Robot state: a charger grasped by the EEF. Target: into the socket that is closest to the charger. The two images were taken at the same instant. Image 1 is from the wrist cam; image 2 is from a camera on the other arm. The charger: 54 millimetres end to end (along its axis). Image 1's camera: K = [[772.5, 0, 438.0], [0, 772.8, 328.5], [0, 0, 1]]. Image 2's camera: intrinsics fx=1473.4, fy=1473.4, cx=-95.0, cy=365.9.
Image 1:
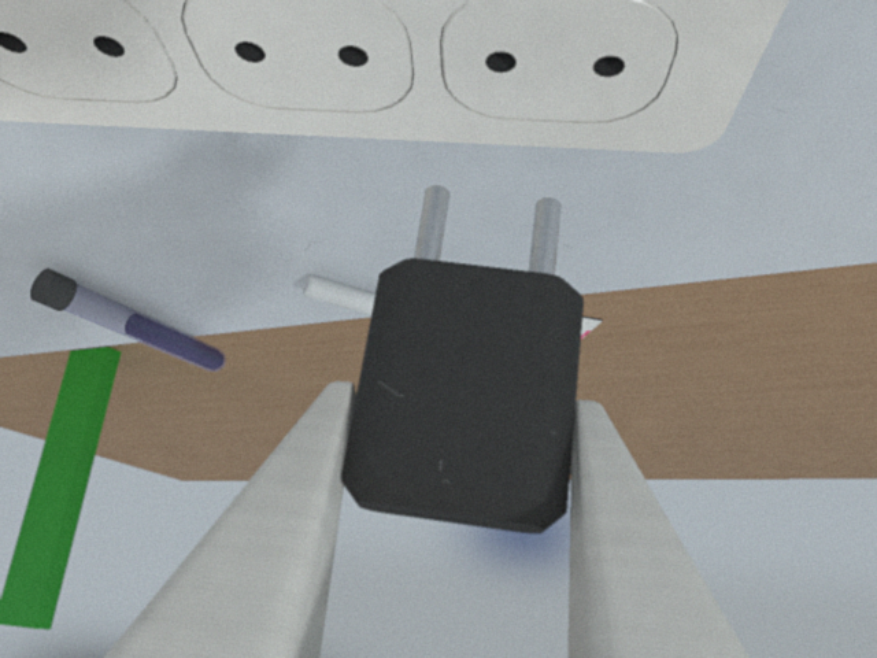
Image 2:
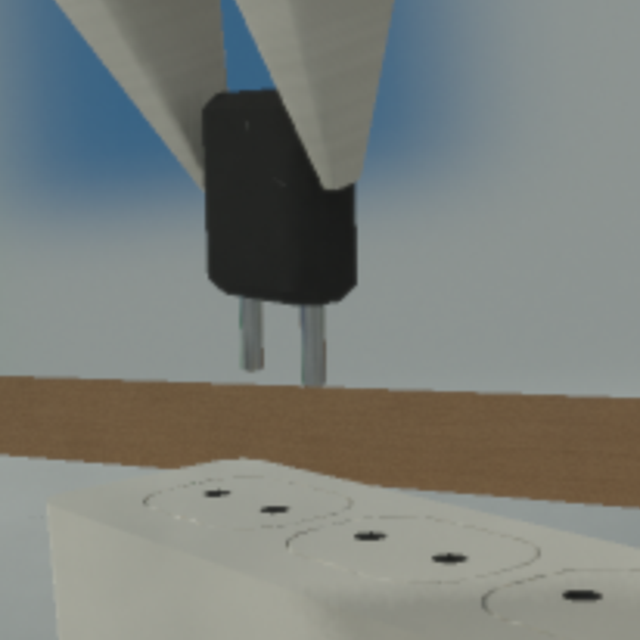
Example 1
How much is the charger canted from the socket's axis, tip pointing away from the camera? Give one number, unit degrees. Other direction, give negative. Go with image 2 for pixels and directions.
2
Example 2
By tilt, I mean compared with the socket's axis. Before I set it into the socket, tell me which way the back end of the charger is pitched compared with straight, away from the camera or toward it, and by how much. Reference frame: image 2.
Toward the camera by 2°
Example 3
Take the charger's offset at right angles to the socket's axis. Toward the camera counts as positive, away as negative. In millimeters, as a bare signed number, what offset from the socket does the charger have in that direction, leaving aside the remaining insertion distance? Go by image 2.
5
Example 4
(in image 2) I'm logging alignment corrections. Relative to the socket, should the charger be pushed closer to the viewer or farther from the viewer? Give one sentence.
It should be pushed farther from the viewer.
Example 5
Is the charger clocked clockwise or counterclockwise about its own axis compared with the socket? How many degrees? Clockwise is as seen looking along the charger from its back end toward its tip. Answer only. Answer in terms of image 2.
1° clockwise
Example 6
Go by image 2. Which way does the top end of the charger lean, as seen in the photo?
Right
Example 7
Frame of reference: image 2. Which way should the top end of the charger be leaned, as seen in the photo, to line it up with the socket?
Left
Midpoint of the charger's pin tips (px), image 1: (493, 196)
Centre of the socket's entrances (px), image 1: (554, 64)
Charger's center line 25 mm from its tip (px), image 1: (474, 331)
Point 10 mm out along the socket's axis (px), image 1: (552, 110)
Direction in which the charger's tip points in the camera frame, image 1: [0.14, -0.92, 0.36]
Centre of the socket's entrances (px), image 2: (245, 501)
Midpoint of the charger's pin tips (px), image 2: (282, 377)
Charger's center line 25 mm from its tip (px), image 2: (278, 247)
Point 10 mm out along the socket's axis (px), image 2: (241, 452)
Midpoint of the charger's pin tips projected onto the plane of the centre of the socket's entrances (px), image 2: (290, 505)
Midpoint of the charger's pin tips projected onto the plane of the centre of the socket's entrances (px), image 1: (501, 77)
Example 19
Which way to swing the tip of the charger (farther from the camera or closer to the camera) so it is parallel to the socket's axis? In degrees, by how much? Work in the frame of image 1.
0°
